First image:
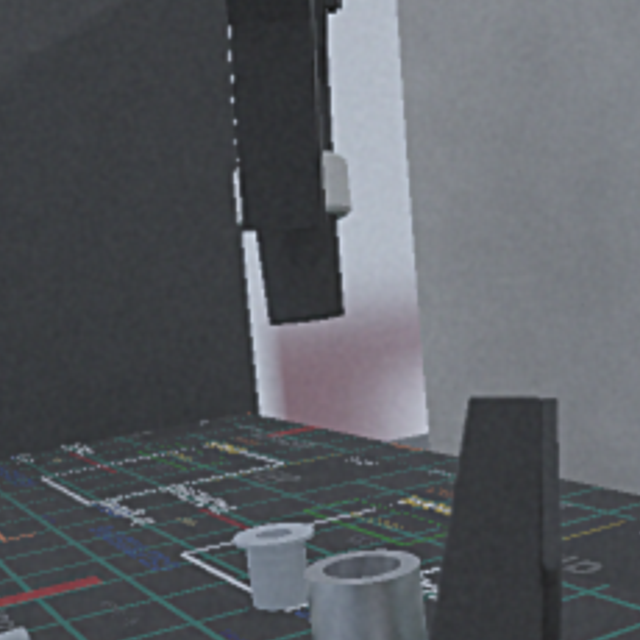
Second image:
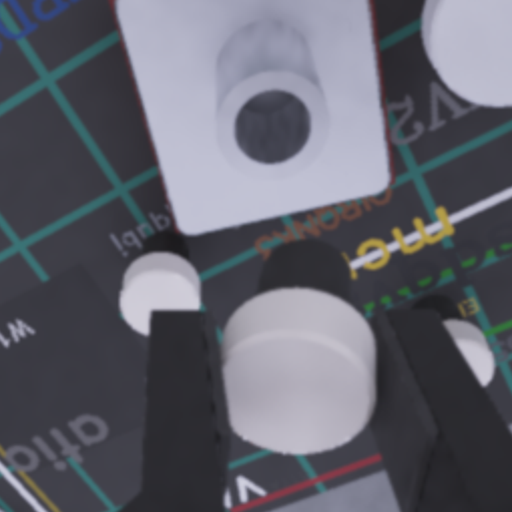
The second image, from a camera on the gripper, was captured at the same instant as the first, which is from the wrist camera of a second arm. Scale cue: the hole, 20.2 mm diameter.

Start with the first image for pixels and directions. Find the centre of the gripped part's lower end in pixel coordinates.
(306, 319)

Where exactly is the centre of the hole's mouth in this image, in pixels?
(362, 566)

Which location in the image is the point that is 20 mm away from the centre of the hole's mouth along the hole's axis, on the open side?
(354, 490)

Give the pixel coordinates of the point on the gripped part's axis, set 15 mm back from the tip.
(299, 258)

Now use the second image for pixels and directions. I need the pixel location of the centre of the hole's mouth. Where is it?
(272, 128)

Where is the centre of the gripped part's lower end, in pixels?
(306, 278)

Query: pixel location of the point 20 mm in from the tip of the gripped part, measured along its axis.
(299, 335)

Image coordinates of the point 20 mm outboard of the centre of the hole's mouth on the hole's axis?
(276, 158)

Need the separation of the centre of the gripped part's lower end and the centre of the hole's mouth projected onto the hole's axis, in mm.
64.2

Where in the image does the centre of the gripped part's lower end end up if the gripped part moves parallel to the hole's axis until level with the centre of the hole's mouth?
(285, 154)

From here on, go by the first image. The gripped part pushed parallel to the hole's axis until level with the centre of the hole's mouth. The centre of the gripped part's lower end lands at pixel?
(333, 573)

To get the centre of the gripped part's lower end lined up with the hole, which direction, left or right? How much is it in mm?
7.5 mm right

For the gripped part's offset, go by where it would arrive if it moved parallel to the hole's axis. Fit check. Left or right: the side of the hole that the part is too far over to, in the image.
Left

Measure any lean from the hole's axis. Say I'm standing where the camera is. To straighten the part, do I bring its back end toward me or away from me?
Toward

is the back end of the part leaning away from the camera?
yes

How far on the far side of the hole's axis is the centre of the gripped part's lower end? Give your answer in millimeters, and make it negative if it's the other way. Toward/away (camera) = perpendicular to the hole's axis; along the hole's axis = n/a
-3.6

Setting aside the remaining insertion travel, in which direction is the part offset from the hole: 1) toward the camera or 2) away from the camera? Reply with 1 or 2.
1

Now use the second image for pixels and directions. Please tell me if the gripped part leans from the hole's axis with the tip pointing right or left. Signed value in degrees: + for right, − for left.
9

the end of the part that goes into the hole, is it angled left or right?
right
